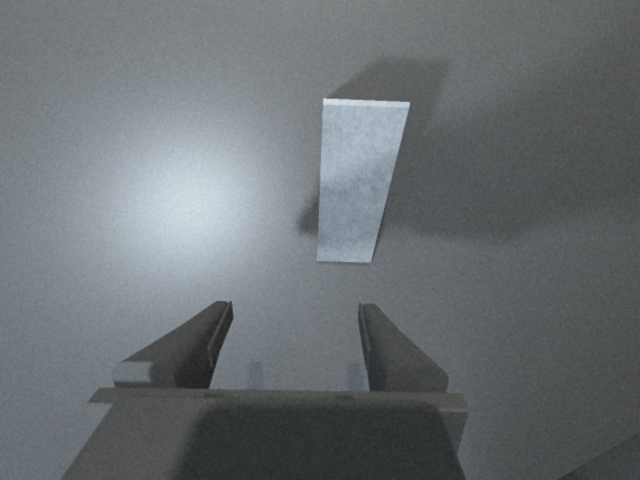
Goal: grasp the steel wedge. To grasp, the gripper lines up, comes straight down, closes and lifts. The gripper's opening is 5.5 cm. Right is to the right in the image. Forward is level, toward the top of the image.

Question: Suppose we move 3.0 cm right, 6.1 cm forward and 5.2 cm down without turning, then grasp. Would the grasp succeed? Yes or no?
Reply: Yes

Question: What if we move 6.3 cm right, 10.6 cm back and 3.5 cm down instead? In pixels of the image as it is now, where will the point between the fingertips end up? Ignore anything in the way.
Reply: (399, 414)

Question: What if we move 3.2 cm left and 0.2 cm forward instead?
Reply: (222, 307)
